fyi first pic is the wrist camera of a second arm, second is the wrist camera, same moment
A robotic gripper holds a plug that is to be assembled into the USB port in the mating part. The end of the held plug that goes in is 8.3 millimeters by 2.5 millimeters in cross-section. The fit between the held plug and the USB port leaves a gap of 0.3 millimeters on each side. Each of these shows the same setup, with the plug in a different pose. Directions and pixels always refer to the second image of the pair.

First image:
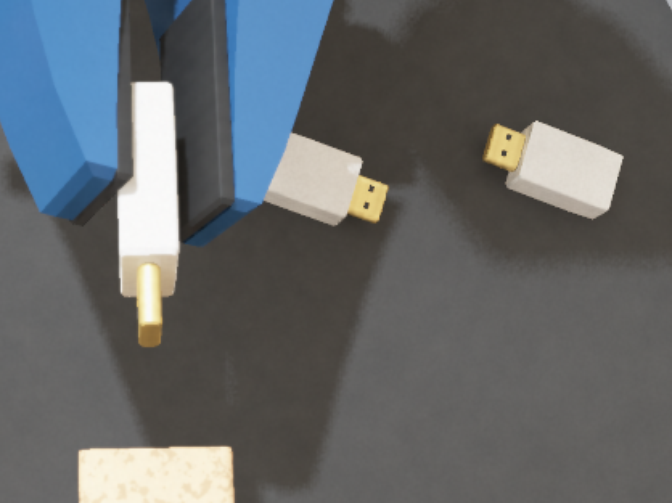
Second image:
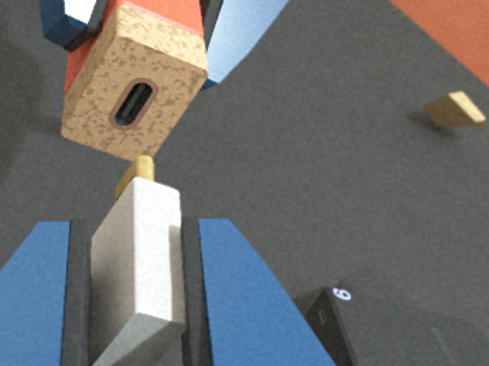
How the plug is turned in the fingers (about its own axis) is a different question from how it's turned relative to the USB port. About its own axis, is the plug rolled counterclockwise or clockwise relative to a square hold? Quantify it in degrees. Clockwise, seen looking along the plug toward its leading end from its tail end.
Clockwise, 27°
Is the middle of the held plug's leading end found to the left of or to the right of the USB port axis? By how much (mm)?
0.0 mm
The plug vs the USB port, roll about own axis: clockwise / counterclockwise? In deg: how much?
0°
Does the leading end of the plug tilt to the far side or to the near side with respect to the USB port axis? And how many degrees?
0°
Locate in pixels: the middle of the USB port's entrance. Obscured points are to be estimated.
[132, 104]
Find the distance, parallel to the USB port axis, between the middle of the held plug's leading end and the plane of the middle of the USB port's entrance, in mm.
14.8 mm

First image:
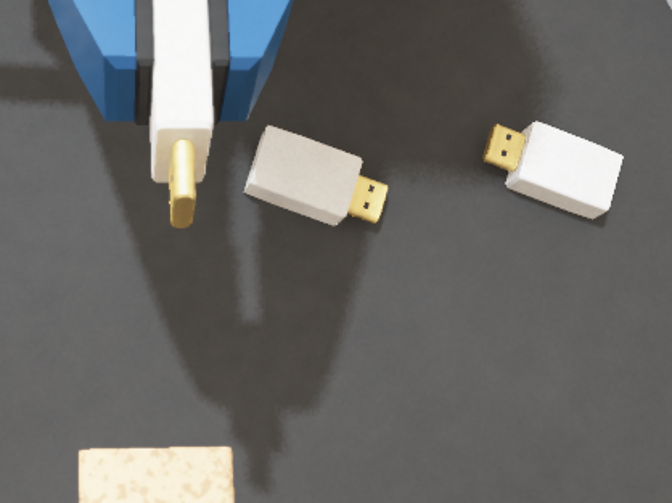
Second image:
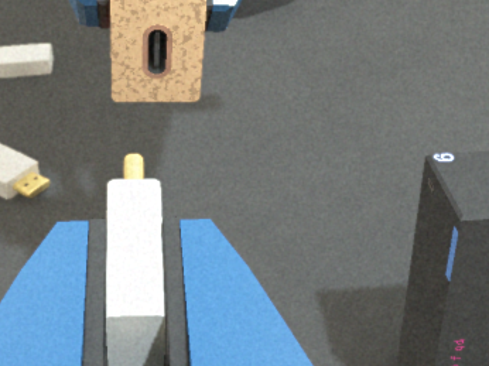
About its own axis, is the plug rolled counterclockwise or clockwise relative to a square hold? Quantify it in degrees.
0°
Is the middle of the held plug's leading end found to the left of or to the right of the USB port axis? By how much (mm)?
Left, 4.0 mm
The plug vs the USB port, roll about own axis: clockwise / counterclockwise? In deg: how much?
Counterclockwise, 1°
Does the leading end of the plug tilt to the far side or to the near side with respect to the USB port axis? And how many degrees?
0°
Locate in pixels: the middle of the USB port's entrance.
[157, 52]
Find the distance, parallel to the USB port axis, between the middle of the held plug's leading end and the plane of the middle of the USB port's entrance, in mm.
29.1 mm

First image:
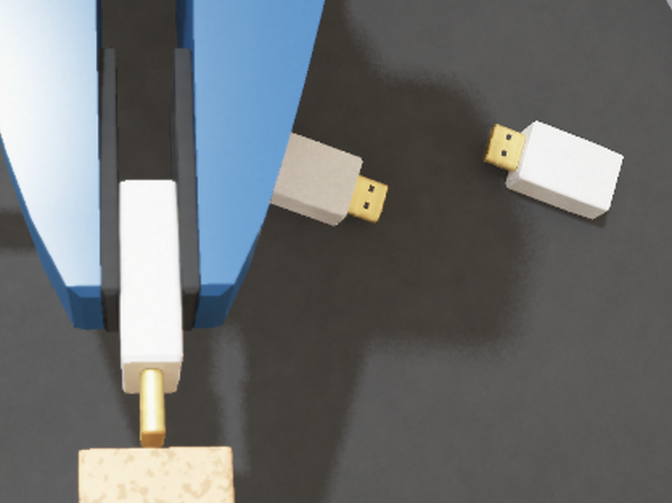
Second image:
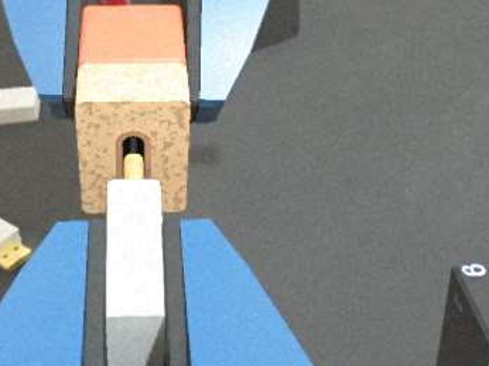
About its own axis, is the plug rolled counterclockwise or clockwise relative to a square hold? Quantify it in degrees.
0°
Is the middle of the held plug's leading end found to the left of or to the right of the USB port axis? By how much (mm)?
0.0 mm
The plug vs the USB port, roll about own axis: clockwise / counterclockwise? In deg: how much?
0°
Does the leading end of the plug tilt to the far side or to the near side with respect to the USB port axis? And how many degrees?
0°
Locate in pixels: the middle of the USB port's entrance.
[133, 160]
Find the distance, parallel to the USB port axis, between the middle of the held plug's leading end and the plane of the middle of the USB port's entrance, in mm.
3.0 mm
